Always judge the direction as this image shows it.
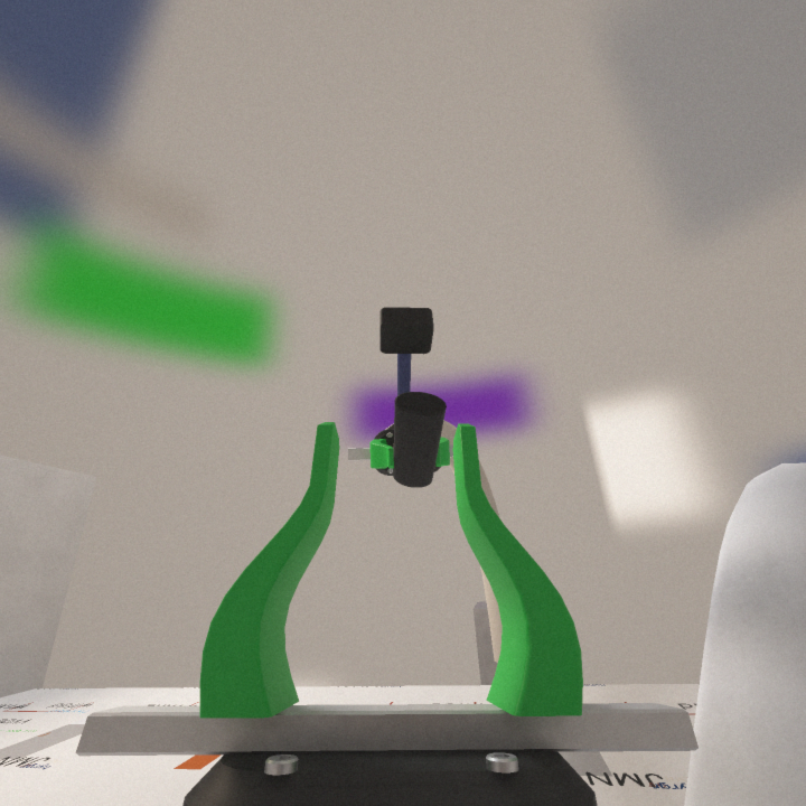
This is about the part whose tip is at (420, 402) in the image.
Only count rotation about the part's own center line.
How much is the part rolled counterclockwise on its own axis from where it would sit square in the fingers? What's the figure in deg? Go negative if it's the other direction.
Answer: -12
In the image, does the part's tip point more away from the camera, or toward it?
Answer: toward
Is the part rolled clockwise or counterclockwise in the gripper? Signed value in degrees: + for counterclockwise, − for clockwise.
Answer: -12
